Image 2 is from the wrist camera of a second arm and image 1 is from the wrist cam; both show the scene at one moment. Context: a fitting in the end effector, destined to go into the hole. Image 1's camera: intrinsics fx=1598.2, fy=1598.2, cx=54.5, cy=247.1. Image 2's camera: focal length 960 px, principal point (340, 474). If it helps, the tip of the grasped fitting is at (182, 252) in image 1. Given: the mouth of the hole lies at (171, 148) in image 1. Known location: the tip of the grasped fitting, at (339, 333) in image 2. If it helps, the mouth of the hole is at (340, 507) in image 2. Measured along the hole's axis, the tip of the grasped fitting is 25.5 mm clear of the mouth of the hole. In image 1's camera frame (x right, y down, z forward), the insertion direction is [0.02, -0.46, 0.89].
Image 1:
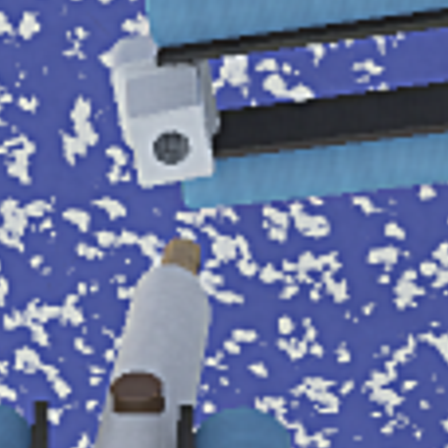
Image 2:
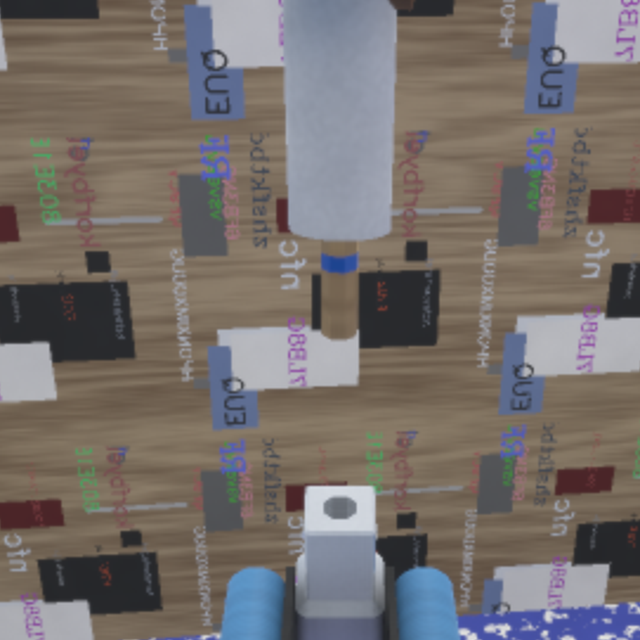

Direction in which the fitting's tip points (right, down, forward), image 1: [0.17, -0.49, 0.86]
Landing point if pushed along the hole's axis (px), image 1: (171, 148)
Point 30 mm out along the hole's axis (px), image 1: (185, 273)
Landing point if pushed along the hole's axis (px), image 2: (339, 507)
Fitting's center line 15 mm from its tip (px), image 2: (339, 192)

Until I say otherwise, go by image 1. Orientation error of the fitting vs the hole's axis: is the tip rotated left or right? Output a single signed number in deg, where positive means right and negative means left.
9

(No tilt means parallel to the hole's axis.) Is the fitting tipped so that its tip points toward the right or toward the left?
Its tip points toward the right.
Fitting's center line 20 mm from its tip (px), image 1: (159, 361)
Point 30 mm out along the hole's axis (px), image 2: (340, 296)

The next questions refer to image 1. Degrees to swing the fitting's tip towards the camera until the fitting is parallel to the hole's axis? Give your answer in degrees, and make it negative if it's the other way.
-1
